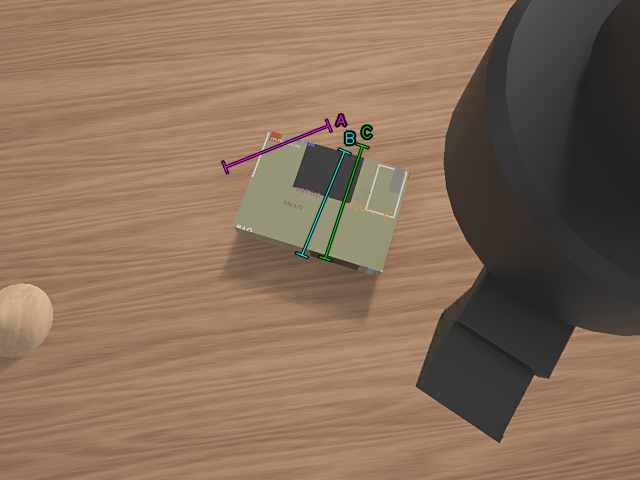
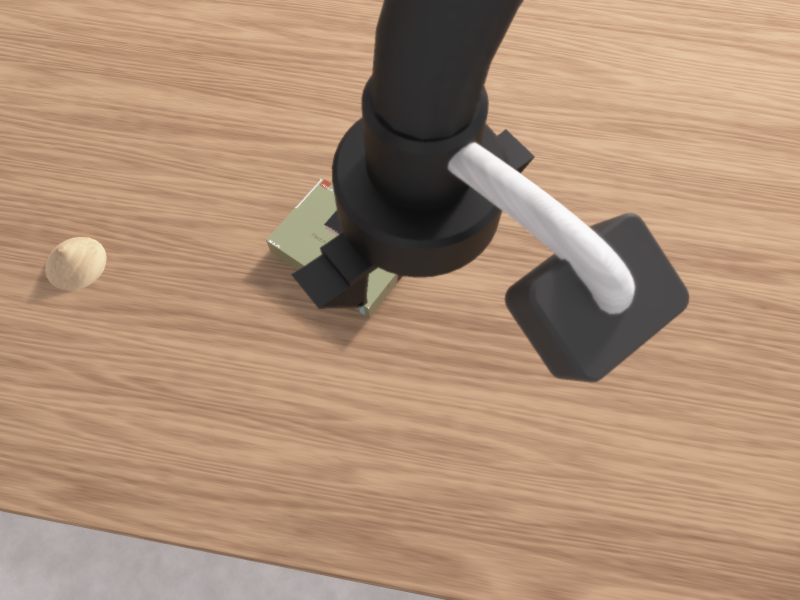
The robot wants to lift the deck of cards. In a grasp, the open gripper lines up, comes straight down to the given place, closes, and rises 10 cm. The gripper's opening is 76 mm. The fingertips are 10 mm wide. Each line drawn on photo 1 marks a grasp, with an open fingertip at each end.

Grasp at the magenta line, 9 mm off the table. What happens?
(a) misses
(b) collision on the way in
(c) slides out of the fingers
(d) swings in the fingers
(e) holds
c
